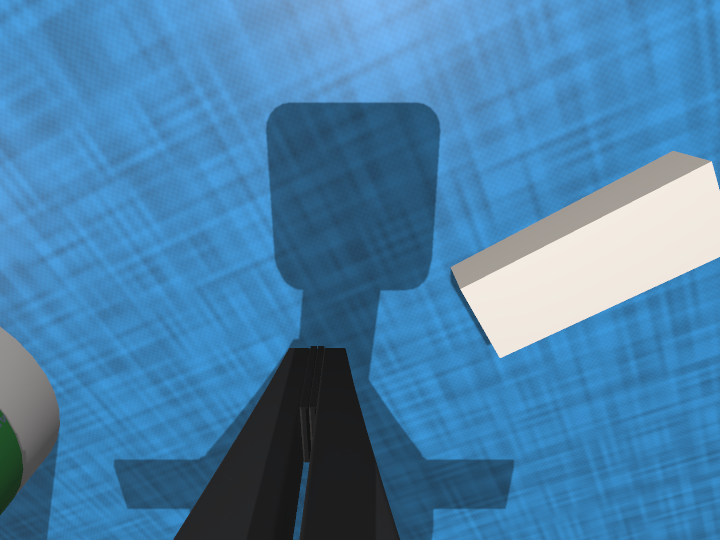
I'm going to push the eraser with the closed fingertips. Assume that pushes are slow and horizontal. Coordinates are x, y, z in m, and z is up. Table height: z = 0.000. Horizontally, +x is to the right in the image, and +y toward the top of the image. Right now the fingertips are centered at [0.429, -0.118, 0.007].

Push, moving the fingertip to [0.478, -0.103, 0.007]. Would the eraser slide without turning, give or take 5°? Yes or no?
No

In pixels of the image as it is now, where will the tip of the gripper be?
[531, 315]

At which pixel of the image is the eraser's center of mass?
[582, 259]

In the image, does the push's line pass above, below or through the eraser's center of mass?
Below it

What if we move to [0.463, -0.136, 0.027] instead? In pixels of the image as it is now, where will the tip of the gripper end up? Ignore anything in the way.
[472, 496]

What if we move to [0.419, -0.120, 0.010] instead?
[277, 384]

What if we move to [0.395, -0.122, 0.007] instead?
[182, 381]
